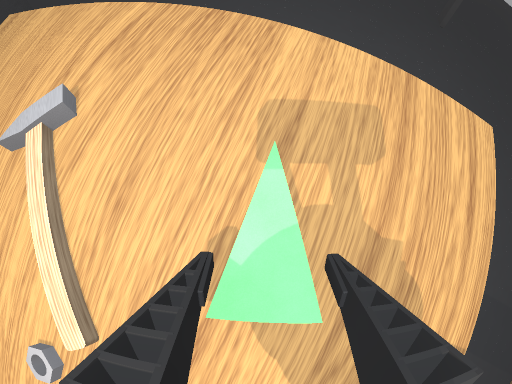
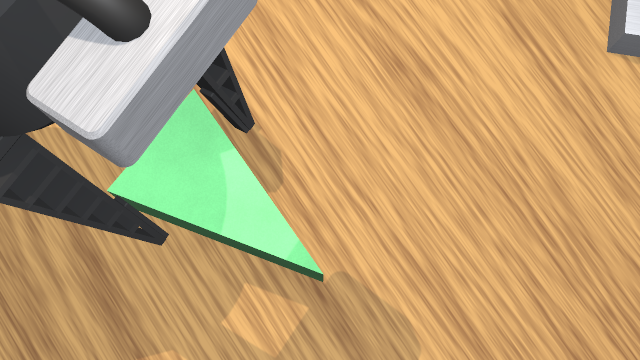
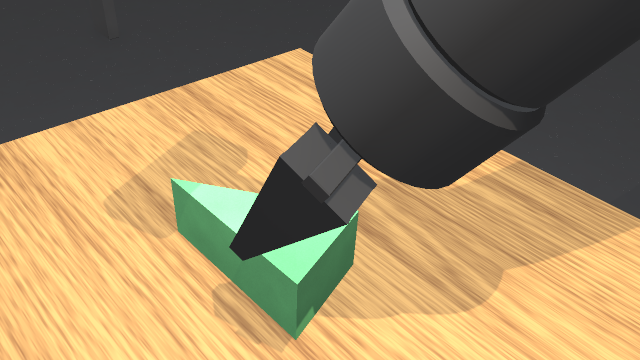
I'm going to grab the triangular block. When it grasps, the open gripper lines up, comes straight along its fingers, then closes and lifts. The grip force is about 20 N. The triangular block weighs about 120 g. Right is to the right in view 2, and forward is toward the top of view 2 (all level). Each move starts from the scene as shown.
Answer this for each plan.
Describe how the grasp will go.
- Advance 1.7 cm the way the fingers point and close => It's held firmly, and lifts cleanly.
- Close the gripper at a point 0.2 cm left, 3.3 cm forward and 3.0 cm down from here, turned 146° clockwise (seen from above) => A finger hits the triangular block on the way in.
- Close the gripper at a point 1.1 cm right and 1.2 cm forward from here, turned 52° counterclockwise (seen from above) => The fingers miss it, and close on air.
